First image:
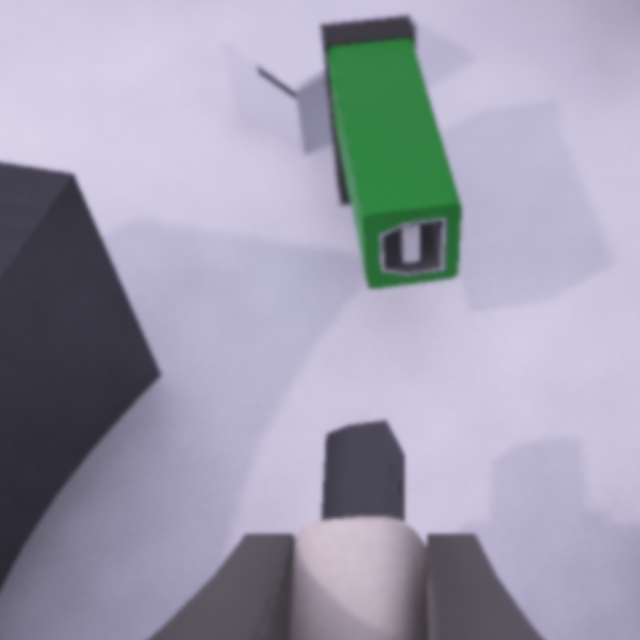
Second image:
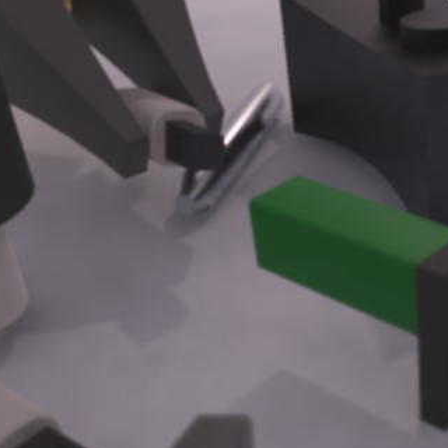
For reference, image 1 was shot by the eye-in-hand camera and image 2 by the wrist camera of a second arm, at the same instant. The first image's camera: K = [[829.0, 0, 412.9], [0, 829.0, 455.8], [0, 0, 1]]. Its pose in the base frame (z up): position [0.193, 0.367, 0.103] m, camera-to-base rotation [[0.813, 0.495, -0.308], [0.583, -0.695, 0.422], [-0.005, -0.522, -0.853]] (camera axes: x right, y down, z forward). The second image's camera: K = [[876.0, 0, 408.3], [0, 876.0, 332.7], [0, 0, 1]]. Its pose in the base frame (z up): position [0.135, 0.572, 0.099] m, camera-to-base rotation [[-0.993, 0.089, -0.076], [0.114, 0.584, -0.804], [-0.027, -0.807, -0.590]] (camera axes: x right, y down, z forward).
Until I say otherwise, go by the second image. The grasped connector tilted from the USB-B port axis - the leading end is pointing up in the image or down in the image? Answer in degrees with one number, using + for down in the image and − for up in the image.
3
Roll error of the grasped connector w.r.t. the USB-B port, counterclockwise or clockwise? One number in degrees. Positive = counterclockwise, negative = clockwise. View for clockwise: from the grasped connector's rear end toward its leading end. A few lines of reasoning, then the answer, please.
Across its leading end, its midline runs from (209, 171) to (210, 132)
Matched to the USB-B port, that would run from (213, 170) to (205, 132)
So it's rolled about 14° counterclockwise
Final answer: 14
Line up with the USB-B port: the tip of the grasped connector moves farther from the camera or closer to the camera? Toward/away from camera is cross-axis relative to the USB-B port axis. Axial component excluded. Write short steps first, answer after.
The second image: leading end at (209, 151), USB-B port at (279, 221)
The first image: leading end at (365, 440), USB-B port at (412, 248)
Let g be the gap along the axis, d the offset away from the second image's camera, and s the offset downward in the second image
s ≈ -7.8 mm
In the second image it looks 17.8 mm out along the axis: 0.75 g - 0.66 d - 0.02 s = 17.8
In the first image it looks 18.8 mm out along the axis: 0.71 g + 0.32 d + 0.62 s = 18.8
Solving: g = 30.0 mm, d = 7.3 mm
Final answer: Closer
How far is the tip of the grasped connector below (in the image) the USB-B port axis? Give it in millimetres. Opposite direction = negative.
-7.8
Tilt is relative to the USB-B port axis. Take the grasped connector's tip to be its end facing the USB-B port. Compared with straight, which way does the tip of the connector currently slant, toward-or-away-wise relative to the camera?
Toward the camera
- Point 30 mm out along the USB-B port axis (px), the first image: (458, 434)
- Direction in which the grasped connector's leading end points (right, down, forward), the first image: [0.00, -0.88, 0.47]
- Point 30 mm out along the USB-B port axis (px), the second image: (169, 178)
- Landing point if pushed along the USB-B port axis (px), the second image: (318, 190)
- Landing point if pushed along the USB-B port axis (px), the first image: (332, 249)
